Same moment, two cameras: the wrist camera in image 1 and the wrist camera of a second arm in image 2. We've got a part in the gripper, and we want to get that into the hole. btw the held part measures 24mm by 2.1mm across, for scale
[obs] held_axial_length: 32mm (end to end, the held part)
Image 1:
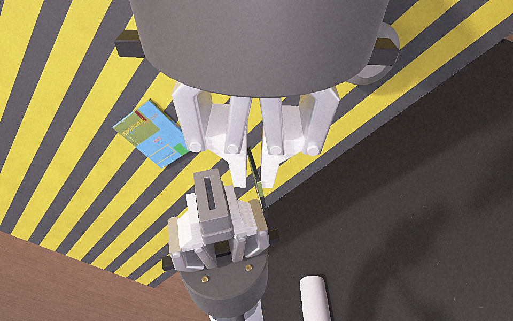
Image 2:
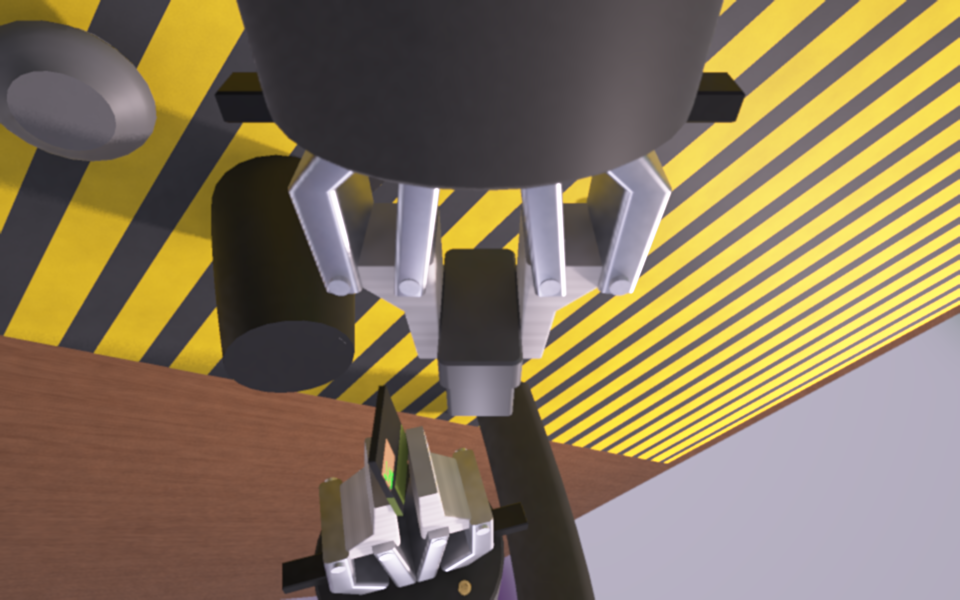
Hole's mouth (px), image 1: [209, 192]

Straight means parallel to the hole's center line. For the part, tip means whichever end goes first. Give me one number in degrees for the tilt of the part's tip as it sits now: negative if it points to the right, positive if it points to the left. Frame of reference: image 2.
+6.6°

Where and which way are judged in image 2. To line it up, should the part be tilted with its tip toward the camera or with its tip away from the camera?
Tilt it 1.7° with its tip toward the camera.

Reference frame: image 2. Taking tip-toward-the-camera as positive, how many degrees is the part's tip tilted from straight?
-1.7 degrees
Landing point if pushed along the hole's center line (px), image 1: [261, 205]
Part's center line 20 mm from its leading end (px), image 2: [394, 458]
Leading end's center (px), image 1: [260, 200]

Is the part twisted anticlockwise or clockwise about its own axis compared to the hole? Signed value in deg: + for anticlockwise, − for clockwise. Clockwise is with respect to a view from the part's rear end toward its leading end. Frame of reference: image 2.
-1.3

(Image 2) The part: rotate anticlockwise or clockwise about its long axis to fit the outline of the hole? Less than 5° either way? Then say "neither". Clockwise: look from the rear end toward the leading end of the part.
neither
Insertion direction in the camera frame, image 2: [0.00, -0.71, -0.71]

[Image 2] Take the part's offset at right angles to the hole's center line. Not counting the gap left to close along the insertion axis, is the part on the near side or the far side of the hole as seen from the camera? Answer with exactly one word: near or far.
near

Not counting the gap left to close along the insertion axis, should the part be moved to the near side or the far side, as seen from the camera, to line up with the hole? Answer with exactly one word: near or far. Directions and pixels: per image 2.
far
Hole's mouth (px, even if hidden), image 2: [480, 358]
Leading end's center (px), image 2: [377, 421]
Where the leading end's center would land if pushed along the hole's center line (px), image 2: [374, 410]
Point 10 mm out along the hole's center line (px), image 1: [207, 181]

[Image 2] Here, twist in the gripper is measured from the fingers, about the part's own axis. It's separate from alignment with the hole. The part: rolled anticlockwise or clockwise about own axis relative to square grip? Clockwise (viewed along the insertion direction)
Anticlockwise
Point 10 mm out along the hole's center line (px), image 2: [480, 379]
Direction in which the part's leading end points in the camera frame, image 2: [-0.12, -0.71, -0.69]
